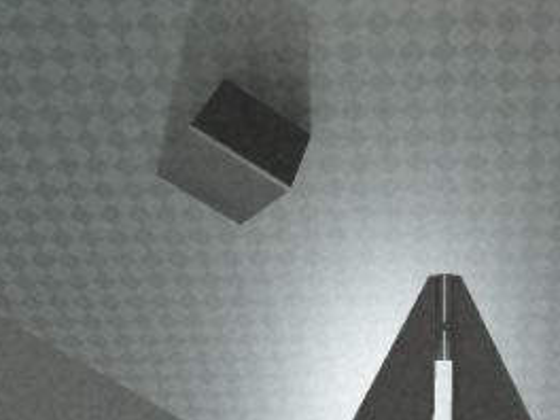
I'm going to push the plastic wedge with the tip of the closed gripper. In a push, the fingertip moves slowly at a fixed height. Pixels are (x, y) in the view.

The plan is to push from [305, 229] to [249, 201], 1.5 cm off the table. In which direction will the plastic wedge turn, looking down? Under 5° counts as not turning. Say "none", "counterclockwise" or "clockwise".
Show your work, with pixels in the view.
In the view, it goes mostly left.
The center of mass is at [234, 157].
The push's line passes below the center of mass.
Pushing left, below the center of mass, turns it clockwise.
Answer: clockwise
